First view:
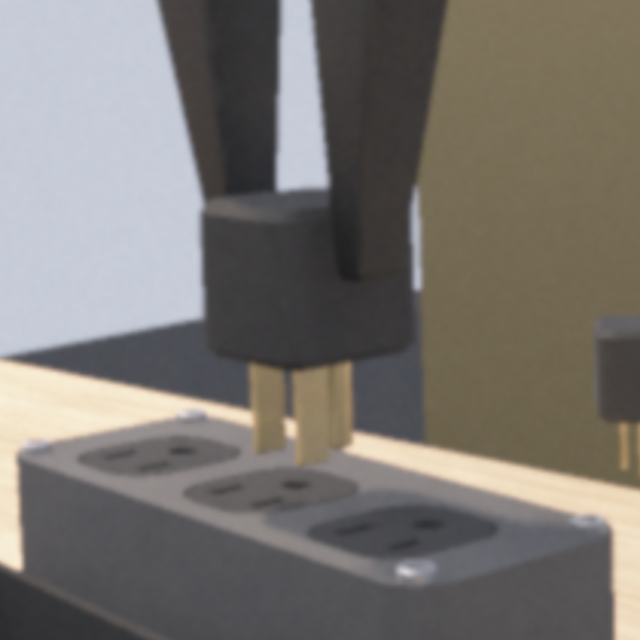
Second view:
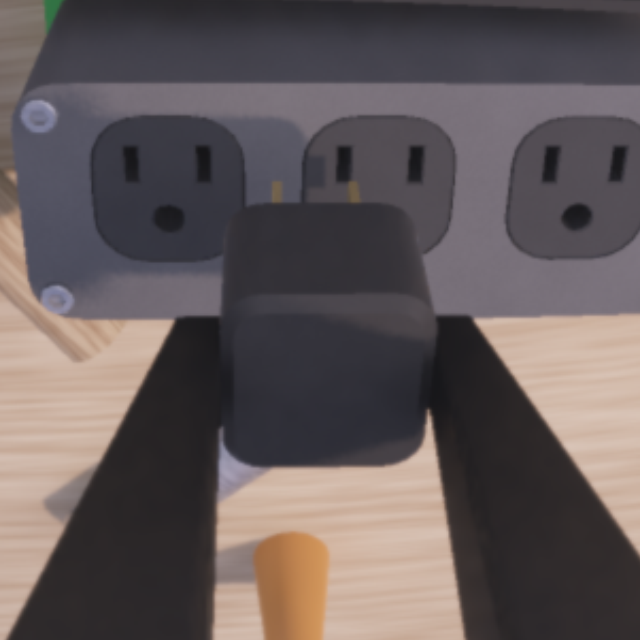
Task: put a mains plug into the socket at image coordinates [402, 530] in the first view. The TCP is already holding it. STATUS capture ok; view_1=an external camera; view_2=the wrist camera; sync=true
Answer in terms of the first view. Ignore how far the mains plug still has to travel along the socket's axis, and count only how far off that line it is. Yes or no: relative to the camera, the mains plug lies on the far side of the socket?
Yes

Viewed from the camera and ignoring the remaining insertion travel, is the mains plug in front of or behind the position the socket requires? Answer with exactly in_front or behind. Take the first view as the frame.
behind

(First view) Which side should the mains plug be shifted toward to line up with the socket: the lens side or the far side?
the lens side

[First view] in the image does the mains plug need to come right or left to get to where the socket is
right
